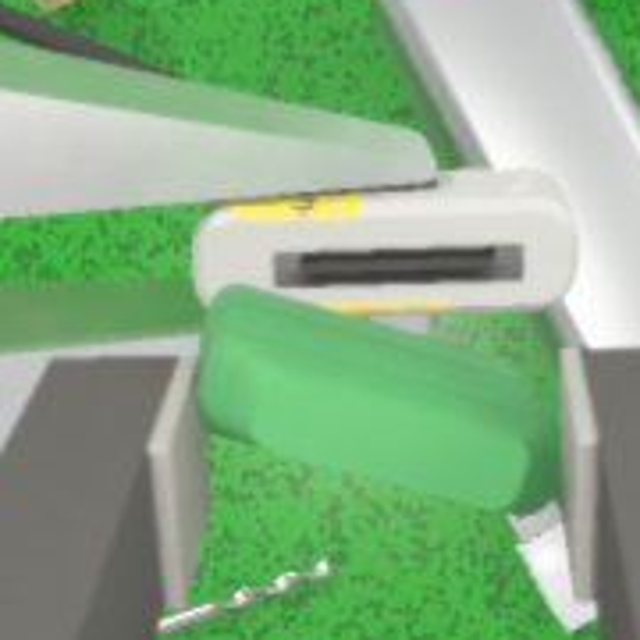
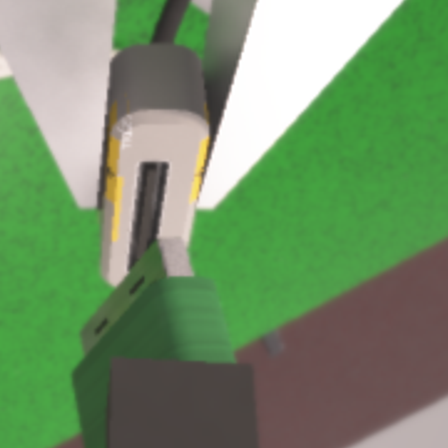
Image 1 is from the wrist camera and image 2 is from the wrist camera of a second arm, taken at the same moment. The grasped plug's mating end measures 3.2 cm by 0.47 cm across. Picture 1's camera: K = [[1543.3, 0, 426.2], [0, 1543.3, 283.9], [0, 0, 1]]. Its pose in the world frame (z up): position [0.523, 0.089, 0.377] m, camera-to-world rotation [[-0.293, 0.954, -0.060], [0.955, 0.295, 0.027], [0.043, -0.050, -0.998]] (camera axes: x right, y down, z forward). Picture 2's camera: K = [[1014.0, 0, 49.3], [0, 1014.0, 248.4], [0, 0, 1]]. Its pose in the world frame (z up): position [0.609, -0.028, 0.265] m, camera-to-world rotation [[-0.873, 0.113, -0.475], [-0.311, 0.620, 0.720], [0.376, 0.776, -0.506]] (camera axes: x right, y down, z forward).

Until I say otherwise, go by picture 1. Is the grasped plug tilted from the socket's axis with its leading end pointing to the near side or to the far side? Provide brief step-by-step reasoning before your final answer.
If it were straight, the grasped plug would be seen about 22° from end-on
It's seen about 13° from end-on
Its tail end leans 22 - 13 = 9° to the near side, so its leading end points to the far side
Answer: Far side

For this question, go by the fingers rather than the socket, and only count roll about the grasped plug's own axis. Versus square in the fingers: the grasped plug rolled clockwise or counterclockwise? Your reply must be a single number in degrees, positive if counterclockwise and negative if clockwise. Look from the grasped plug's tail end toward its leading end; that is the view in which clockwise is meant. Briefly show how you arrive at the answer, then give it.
Across its leading end, its midline runs from (225, 312) to (481, 384)
Square in the fingers, that would run from (220, 355) to (487, 342)
So it's rolled about 19° clockwise
Answer: -19

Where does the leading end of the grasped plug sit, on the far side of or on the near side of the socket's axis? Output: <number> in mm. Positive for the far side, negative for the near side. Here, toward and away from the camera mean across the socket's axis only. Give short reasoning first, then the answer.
Picture 1: leading end at (355, 348), socket at (398, 266)
Picture 2: leading end at (127, 287), socket at (146, 221)
Let g be the gap along the axis, d the offset away from picture 1's camera, and s the offset to the right in picture 1
s ≈ -5.2 mm
In picture 1 it looks 9.7 mm out along the axis: 0.32 g + 0.95 d + 0.04 s = 9.7
In picture 2 it looks 10.4 mm out along the axis: 0.81 g - 0.1 d + 0.58 s = 10.4
Solving: g = 17.1 mm, d = 4.7 mm
Answer: 4.7

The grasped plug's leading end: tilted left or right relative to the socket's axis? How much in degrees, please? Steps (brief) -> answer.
Leading end at (355, 348)
30 mm back along its center line: (379, 412)
If it were straight, that would be at (350, 459)
The difference has a component of 29.1 px right
At about 9.93 px/mm, that's 29.1 / 9.93 = 2.9 mm
Its tail end leans asin(2.9 / 30) = 6° that way, so its leading end points left
Answer: Left, 6°

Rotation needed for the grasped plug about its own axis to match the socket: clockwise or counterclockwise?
Counterclockwise

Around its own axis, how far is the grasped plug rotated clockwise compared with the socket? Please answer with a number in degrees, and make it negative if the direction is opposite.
20
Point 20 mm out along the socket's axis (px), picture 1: (399, 322)
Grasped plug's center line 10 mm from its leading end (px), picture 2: (140, 344)
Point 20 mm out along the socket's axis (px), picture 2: (152, 320)
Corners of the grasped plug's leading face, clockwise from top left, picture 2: (157, 236), (185, 237), (102, 331), (77, 331)
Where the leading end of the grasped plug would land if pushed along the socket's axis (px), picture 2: (123, 202)
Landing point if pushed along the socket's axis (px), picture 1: (357, 299)
